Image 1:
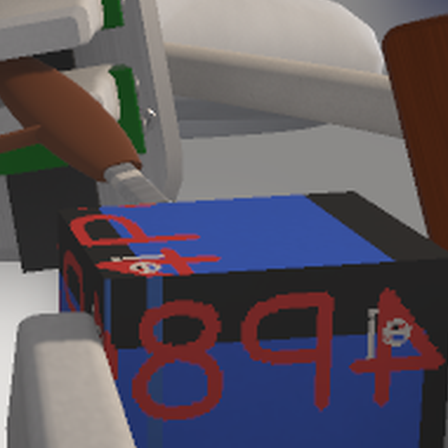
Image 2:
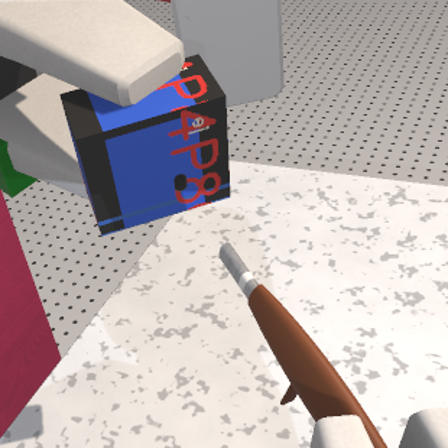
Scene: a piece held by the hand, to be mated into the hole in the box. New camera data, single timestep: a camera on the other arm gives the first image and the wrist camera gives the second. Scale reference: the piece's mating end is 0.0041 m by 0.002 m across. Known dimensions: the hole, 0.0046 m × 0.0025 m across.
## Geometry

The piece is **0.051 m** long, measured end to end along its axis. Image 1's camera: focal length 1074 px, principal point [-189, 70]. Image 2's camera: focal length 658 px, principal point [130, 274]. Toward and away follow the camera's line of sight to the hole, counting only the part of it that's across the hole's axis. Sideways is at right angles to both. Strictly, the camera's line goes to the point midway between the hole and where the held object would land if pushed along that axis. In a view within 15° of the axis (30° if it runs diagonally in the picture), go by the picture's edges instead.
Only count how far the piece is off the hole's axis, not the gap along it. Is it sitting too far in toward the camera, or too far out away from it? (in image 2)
Too far in toward the camera

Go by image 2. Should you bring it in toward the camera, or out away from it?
Out away from it

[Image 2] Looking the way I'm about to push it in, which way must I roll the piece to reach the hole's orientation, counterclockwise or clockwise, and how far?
Counterclockwise, 8°.

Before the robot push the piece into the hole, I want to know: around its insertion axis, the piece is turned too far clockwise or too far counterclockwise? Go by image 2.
Too far clockwise

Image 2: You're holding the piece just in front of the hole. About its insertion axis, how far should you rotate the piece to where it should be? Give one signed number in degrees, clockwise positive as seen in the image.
-8°

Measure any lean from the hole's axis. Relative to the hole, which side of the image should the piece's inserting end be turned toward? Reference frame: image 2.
Right

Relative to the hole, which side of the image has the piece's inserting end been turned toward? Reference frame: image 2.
Left

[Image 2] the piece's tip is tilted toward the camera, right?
yes
